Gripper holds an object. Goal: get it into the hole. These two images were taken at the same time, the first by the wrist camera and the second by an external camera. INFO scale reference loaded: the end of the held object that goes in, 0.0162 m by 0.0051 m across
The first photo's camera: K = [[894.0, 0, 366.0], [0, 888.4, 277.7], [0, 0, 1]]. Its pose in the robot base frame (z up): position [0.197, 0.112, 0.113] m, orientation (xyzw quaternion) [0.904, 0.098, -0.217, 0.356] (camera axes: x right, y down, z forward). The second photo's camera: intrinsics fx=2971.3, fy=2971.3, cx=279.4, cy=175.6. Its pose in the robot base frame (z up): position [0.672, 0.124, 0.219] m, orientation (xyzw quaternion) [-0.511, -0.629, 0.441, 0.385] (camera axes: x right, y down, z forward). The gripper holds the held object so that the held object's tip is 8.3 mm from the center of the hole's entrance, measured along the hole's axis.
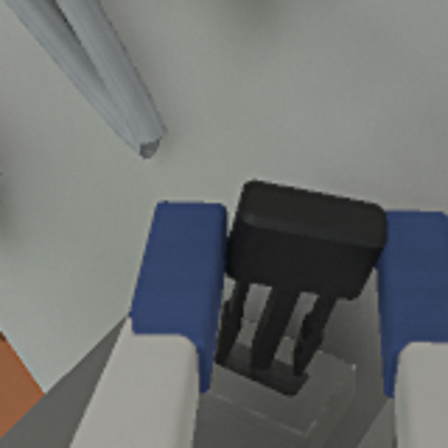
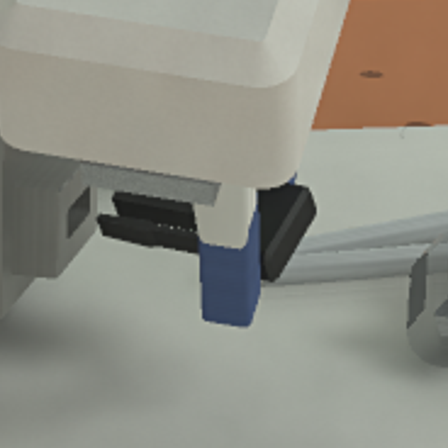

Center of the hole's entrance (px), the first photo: (260,367)
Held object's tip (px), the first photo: (259,357)
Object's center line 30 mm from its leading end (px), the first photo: (301,250)
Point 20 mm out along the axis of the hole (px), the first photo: (255,287)
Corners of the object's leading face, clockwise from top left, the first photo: (217,338), (302,351), (301,377), (214,364)
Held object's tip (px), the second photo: (116,201)
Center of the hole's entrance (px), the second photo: (78,211)
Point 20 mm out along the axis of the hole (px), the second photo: (177,221)
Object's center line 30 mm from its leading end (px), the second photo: (251,226)
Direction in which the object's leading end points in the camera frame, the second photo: [-0.88, -0.16, 0.45]
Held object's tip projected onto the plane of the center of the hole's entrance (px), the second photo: (75,197)
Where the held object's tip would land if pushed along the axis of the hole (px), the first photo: (261,388)
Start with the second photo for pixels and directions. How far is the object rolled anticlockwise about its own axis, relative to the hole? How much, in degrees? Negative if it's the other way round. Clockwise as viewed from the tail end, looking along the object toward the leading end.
+29.3
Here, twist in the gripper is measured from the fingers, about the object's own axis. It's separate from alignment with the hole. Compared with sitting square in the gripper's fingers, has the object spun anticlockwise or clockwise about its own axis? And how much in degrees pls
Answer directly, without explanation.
Clockwise, 0.8 degrees
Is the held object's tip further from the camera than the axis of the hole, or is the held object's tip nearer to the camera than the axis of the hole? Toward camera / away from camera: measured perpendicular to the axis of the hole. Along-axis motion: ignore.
Nearer
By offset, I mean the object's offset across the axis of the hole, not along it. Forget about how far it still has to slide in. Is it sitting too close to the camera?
Yes
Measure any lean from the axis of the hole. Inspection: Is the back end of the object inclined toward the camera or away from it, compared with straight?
The back end is inclined 16.5° toward the camera.
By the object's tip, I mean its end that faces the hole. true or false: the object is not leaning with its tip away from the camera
false
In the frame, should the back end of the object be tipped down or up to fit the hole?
up
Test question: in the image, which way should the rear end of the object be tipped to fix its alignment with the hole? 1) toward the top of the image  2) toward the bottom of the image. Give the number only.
1
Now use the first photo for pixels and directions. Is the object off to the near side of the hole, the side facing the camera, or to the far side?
near
